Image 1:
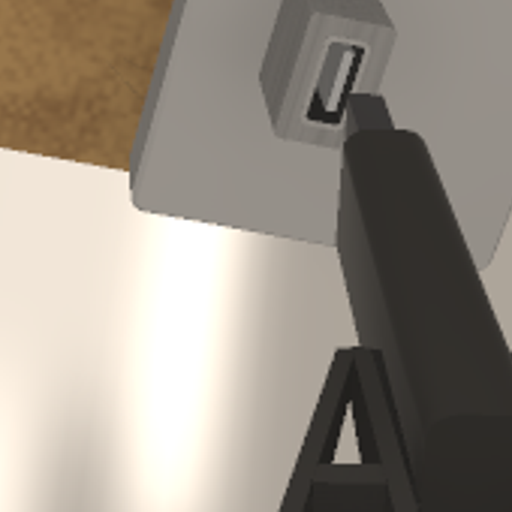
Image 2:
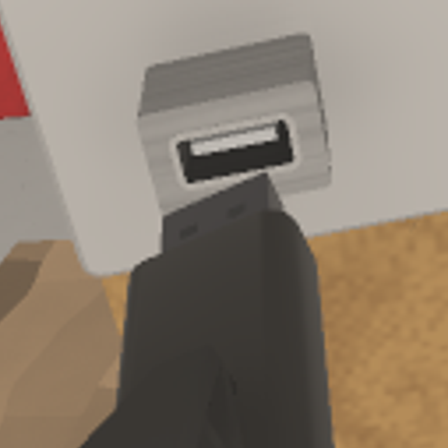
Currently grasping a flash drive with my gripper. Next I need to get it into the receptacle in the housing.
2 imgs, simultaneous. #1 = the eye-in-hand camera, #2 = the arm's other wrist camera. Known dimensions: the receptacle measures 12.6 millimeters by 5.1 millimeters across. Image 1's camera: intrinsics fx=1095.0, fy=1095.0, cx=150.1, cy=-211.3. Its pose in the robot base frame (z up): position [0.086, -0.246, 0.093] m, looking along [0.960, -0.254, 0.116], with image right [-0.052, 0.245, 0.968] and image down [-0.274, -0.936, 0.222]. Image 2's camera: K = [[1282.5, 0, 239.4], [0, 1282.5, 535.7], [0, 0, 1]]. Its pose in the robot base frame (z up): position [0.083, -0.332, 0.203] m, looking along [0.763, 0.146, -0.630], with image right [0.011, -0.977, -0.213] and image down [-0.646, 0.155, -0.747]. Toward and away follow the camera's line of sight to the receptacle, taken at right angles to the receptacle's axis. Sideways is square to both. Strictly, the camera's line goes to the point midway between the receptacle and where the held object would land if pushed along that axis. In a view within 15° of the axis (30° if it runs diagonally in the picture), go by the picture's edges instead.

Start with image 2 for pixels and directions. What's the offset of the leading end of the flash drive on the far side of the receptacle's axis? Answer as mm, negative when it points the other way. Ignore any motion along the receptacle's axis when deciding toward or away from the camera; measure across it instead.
0.2

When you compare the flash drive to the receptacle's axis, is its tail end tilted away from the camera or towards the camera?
away

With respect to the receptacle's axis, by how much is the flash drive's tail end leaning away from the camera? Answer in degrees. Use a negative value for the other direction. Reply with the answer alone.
3

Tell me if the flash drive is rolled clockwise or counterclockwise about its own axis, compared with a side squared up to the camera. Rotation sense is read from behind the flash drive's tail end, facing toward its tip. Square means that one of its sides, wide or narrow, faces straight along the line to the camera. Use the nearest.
counterclockwise

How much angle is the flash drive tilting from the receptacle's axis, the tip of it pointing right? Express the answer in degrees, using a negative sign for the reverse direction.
-1

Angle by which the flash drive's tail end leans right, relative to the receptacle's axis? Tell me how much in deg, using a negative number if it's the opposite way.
1

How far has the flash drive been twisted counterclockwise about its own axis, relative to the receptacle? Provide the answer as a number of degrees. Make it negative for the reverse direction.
13

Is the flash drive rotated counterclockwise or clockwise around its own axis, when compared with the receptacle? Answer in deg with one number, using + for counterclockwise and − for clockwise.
13

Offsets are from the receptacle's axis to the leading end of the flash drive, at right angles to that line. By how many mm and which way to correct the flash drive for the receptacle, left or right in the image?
1.1 mm right

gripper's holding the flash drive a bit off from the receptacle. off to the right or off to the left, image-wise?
to the left

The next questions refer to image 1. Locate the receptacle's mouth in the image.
[335, 83]

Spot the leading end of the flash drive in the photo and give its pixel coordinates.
[361, 135]

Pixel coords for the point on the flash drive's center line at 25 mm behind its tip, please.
[403, 270]

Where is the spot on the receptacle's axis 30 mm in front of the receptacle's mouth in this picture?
[391, 224]

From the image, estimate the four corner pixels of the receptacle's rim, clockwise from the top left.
[330, 40], [365, 47], [339, 125], [304, 119]

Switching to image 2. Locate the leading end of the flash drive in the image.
[222, 210]

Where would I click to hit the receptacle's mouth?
[235, 152]

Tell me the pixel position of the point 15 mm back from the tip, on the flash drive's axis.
[222, 290]

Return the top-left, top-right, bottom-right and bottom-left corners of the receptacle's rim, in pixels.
[175, 142], [286, 119], [295, 162], [186, 184]

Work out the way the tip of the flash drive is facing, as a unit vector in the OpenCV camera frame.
[-0.01, -0.69, 0.72]

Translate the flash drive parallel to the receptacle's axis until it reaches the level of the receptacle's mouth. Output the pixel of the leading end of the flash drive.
[225, 153]

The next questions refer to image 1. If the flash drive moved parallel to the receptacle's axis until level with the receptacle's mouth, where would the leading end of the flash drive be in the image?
[337, 76]

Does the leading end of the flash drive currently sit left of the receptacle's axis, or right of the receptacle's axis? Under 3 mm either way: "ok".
ok

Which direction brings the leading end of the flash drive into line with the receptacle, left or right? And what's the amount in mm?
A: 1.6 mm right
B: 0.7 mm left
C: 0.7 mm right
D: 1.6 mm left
B

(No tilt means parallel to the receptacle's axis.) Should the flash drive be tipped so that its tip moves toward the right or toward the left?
Its tip should move toward the left.
